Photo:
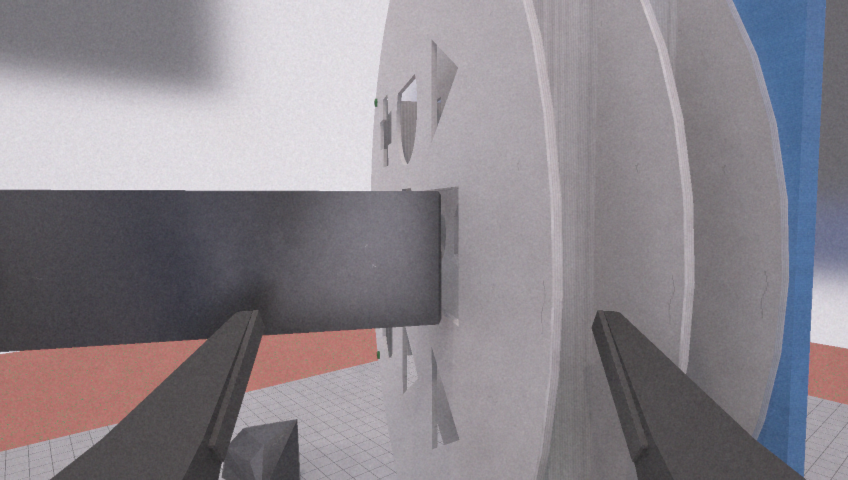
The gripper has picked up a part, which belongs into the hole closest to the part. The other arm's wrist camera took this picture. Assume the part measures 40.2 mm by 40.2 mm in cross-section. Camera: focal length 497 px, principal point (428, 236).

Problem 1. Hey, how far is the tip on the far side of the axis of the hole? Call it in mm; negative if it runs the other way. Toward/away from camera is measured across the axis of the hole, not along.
0
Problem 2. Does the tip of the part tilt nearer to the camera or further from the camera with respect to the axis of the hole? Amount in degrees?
nearer, 0.1 degrees
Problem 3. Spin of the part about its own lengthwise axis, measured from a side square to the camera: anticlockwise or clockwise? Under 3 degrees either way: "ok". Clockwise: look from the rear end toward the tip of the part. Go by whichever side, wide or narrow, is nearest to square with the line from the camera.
clockwise
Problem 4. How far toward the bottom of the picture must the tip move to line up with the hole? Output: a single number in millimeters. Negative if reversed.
0
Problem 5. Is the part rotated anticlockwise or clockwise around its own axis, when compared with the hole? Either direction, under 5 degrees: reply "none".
none
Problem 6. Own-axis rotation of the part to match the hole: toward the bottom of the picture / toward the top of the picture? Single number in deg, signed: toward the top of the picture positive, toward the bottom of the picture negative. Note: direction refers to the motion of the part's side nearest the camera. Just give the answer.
0.0
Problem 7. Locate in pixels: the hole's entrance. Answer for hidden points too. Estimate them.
(439, 250)
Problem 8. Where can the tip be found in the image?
(426, 252)
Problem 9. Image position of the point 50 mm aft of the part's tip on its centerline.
(272, 256)
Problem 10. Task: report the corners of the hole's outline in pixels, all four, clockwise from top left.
(425, 192), (457, 188), (457, 324), (425, 299)
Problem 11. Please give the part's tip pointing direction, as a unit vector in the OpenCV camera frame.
[0.97, -0.02, 0.24]
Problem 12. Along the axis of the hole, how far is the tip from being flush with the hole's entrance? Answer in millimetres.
5 mm
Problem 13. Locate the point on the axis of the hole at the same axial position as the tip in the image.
(426, 251)
